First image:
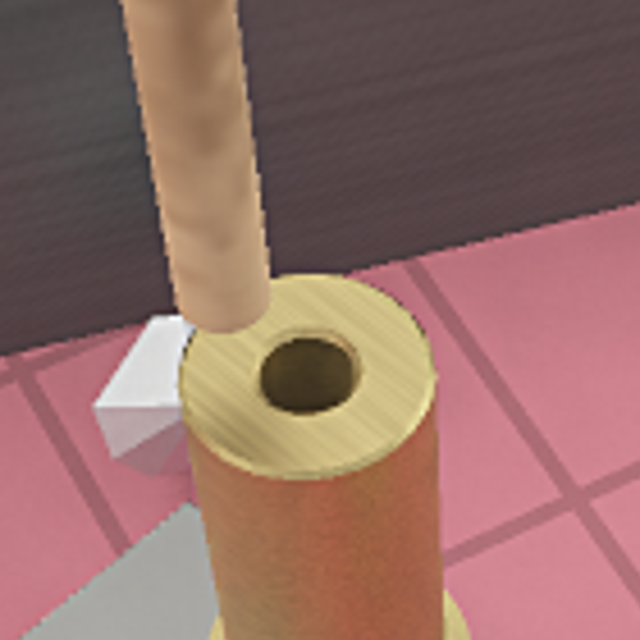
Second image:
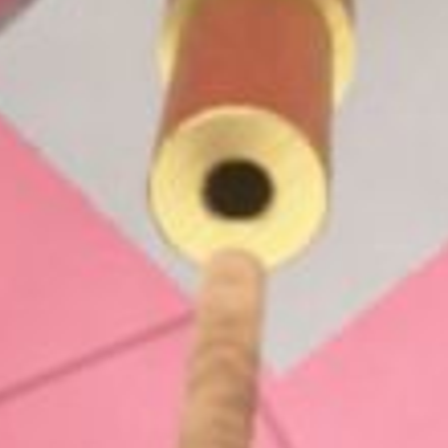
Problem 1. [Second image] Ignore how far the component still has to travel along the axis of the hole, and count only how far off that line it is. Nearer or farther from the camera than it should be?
farther
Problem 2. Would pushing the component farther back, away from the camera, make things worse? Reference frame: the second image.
Yes
